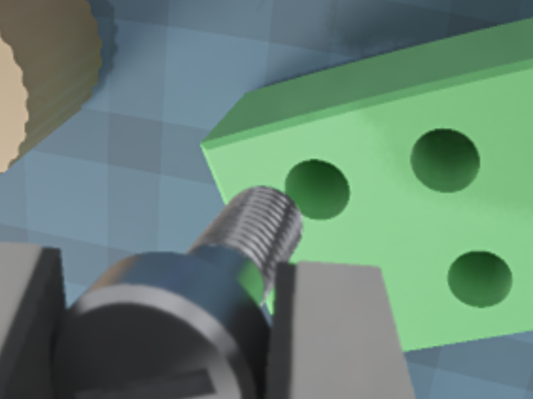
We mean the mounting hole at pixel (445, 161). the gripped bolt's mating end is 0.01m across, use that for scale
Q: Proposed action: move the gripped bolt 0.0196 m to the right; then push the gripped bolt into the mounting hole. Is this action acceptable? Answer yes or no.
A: No. Tilt the gripped bolt's tail end 6° away from the viewer, pivoting on its tip. Then make that move, and push it straight in.
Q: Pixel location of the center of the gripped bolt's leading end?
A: (265, 222)
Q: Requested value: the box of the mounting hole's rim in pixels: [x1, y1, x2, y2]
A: [410, 128, 479, 192]
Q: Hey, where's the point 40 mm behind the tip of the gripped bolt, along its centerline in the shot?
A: (144, 391)
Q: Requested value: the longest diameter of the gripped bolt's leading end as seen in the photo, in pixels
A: 79 px
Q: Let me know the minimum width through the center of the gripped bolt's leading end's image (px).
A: 71 px
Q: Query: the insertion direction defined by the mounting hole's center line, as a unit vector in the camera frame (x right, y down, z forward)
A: [0.25, -0.55, 0.79]
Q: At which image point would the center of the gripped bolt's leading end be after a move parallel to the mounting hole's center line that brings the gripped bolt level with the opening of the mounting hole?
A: (332, 111)
